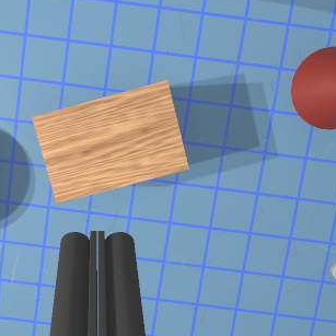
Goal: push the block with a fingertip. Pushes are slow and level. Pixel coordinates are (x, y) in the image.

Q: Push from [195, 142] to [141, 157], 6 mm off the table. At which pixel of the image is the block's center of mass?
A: [109, 139]

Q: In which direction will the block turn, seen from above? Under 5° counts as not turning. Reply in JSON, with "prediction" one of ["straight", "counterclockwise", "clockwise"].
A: {"prediction": "clockwise"}
